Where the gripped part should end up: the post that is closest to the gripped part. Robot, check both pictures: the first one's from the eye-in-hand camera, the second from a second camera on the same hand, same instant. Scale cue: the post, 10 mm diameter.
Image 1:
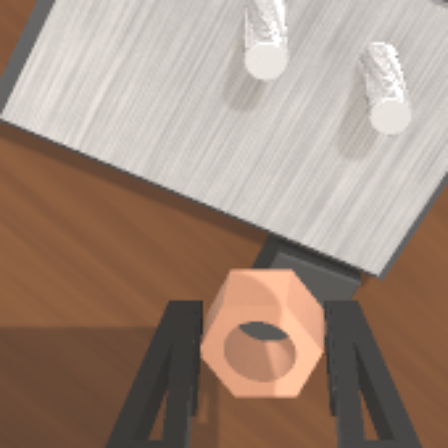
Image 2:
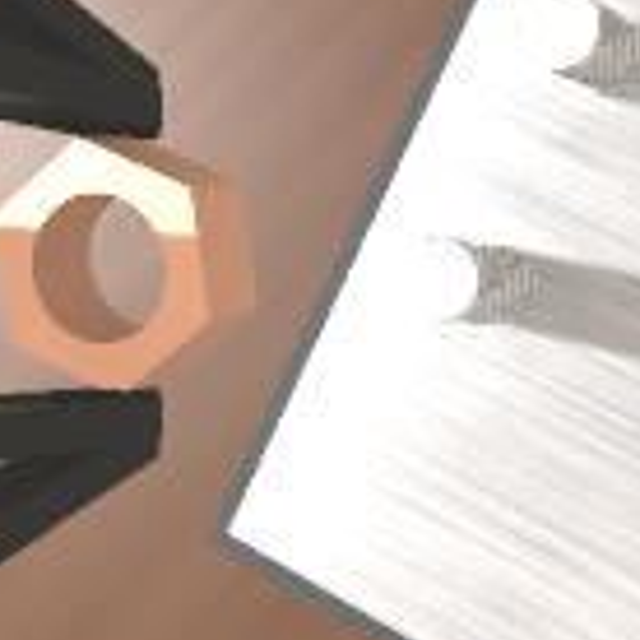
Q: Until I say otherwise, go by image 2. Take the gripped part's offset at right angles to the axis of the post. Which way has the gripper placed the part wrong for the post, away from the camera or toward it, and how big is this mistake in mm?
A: Toward the camera, 1.6 mm.
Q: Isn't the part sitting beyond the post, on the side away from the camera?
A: No
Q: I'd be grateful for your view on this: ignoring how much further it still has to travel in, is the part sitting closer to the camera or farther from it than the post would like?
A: closer
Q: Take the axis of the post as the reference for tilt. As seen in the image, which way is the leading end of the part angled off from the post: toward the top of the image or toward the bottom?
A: top
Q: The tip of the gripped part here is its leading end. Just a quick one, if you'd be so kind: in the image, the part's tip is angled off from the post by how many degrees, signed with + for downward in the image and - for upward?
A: -7°
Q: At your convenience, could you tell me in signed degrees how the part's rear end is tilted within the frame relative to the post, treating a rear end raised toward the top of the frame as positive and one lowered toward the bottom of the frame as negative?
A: -7°
